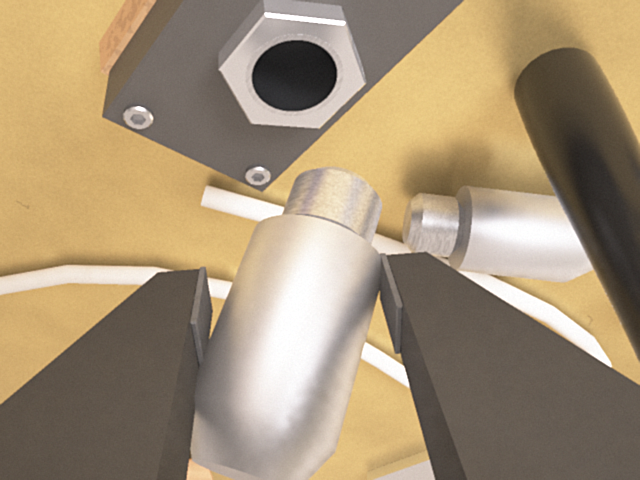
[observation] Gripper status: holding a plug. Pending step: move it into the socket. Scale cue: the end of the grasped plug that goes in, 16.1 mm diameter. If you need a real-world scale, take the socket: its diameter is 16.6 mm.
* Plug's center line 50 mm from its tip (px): [243, 475]
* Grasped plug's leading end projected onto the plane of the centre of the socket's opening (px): [325, 101]
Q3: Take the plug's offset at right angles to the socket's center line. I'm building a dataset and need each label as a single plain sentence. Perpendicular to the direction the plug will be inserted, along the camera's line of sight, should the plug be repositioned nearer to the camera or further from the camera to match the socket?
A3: It should be repositioned nearer to the camera.
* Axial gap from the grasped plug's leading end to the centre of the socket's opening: 0.023 m
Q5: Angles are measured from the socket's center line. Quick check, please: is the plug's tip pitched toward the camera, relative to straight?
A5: Yes
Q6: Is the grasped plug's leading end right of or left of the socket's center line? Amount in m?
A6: Right, 0.005 m
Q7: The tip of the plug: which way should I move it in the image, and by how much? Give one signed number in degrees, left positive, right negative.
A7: 24°
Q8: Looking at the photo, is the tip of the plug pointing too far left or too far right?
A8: It's pointing too far right.
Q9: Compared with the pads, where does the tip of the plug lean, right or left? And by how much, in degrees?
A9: Right, 22°
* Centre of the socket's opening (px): [294, 77]
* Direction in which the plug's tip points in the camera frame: [0.29, -0.84, 0.47]
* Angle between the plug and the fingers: 37°
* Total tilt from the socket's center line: 25°
